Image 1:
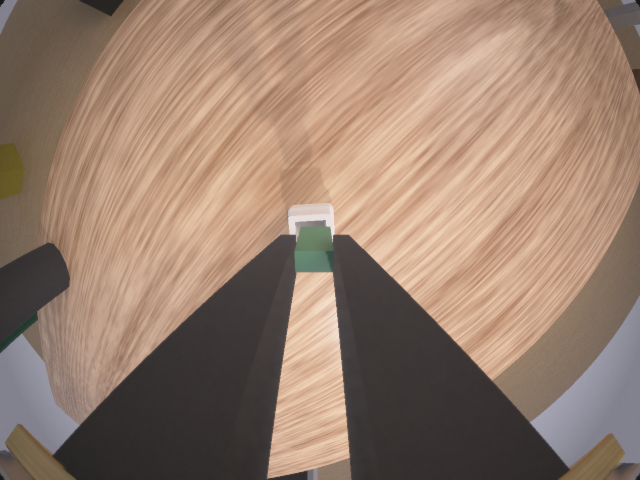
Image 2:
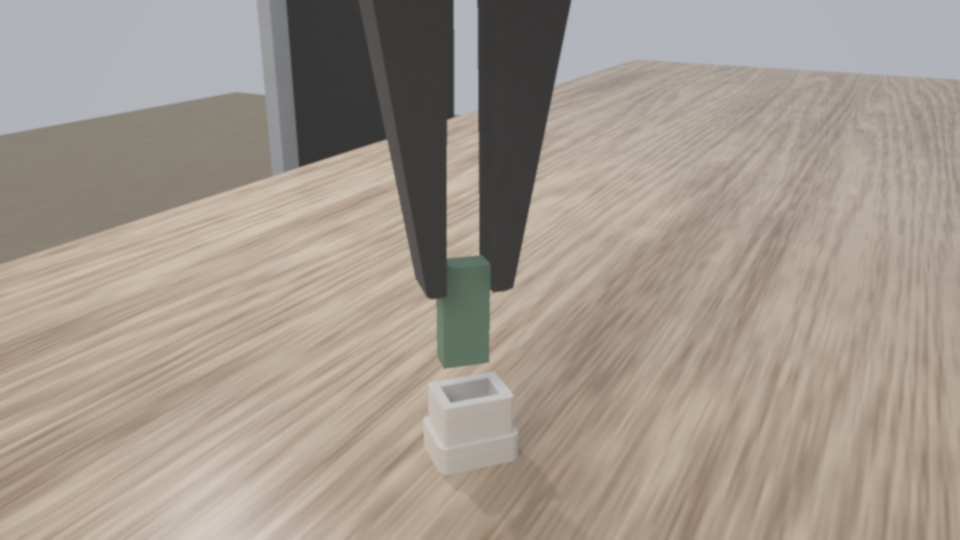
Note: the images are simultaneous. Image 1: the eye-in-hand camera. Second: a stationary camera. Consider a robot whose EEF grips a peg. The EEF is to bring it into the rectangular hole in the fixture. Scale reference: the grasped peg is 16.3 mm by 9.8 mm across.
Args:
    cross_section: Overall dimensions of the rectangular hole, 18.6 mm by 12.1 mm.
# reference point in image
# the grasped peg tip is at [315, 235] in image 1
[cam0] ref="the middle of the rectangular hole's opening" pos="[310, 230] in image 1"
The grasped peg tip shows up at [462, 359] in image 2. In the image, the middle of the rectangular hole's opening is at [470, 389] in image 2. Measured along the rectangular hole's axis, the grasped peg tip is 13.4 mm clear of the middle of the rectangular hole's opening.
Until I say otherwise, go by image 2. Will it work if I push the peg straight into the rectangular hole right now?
No. Turn the peg 3° counterclockwise, as seen from its rear end. Move the peg 2.6 mm right and 2.4 mm away from the camera. Then push it straight in.
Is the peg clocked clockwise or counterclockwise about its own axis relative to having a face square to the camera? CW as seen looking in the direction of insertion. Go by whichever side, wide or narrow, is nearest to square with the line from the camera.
counterclockwise
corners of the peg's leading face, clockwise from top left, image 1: [300, 226], [330, 226], [330, 243], [301, 243]
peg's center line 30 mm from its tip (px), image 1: [314, 255]
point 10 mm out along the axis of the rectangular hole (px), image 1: [310, 235]
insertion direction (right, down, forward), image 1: [0.00, -0.33, 0.95]
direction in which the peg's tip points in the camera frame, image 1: [0.00, -0.33, 0.95]
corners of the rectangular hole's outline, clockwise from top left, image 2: [440, 386], [488, 377], [500, 393], [450, 402]
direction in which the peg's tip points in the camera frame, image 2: [-0.01, 0.93, 0.36]
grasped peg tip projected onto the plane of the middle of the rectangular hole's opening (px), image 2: [462, 393]
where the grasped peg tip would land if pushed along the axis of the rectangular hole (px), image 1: [315, 228]
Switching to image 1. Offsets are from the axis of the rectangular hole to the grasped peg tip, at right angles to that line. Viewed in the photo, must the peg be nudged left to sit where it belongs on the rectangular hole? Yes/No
Yes
